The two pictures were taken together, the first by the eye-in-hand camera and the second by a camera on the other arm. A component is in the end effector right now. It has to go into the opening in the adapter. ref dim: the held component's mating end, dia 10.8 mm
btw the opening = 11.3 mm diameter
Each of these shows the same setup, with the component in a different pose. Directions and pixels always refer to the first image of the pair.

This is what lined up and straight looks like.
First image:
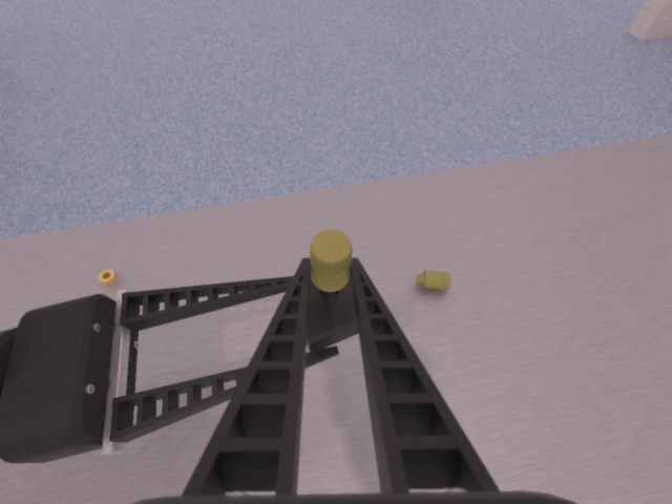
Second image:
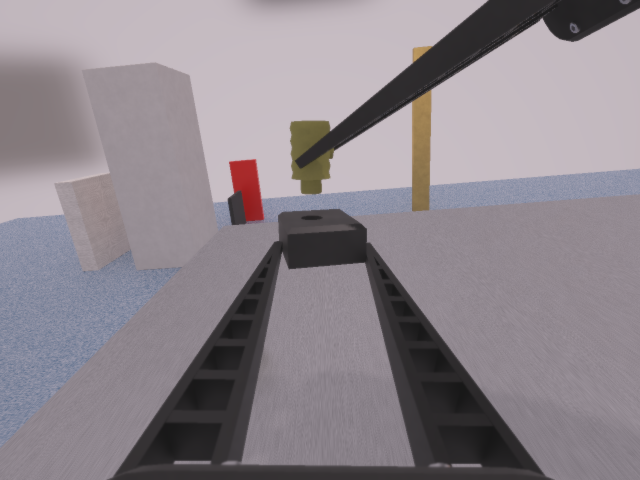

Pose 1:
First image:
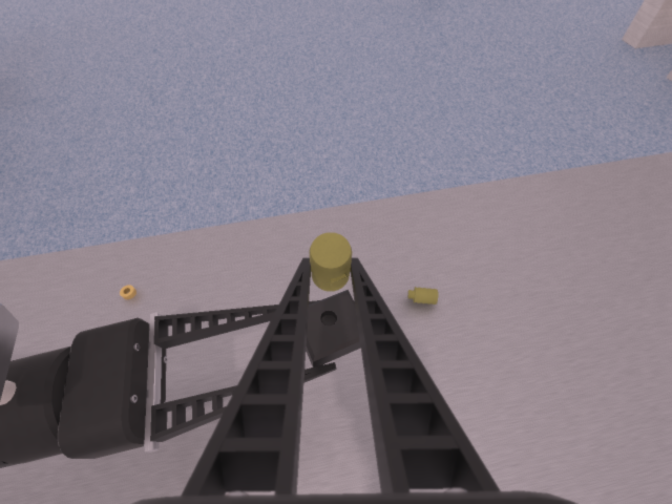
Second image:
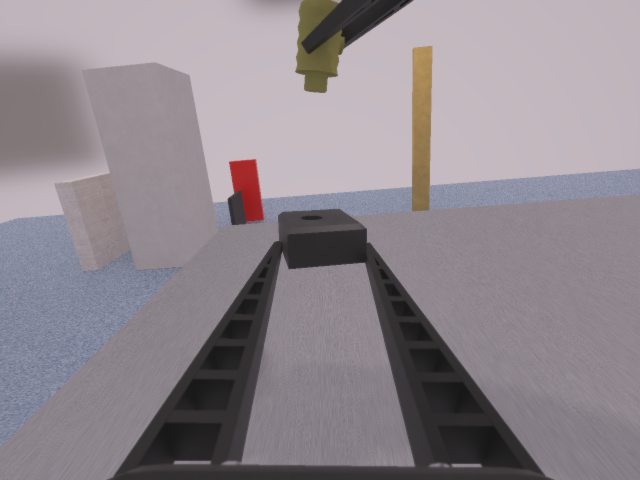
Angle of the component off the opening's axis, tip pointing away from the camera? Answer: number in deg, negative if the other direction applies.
6

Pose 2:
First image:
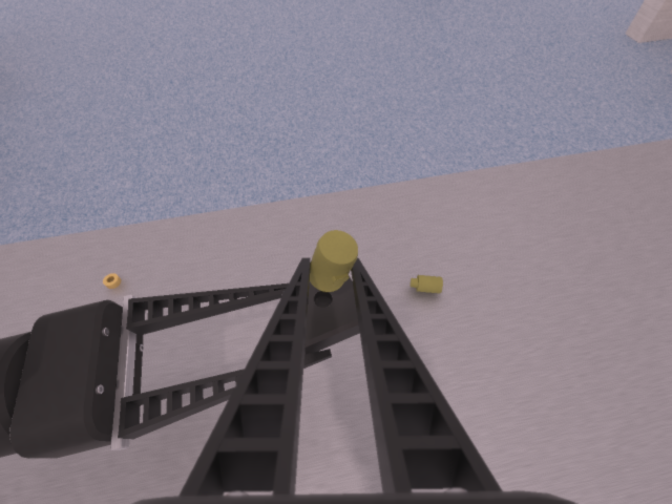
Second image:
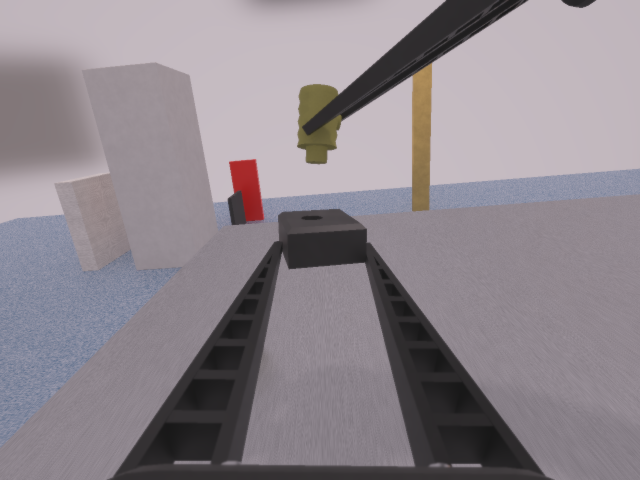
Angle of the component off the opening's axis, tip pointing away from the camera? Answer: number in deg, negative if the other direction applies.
1
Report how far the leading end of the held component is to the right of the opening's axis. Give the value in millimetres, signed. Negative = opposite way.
0.1

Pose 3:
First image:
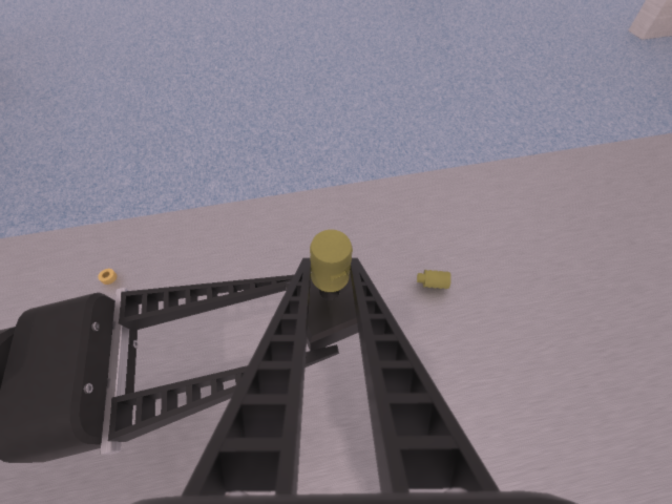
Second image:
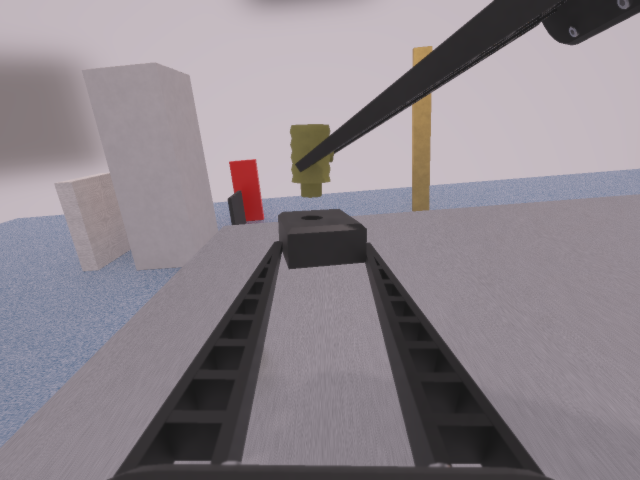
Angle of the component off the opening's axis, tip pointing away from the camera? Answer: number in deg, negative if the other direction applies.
0
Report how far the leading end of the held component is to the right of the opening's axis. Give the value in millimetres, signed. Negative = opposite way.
0.0
